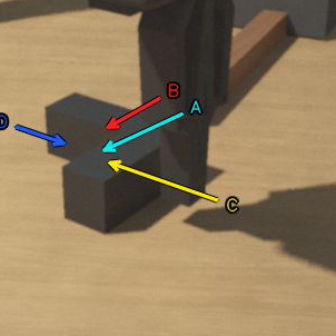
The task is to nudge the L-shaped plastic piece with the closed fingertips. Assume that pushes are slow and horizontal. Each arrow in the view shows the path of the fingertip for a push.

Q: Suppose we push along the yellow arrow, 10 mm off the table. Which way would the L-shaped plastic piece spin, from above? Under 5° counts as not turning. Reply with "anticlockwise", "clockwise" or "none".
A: none
